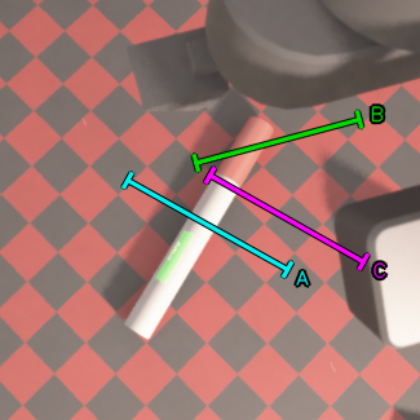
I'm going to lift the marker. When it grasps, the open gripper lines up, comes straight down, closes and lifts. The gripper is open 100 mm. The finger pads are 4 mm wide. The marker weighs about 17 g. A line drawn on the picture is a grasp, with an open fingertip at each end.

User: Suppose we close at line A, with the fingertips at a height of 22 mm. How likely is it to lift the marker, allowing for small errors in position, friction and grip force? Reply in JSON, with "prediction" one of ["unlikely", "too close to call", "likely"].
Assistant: {"prediction": "unlikely"}
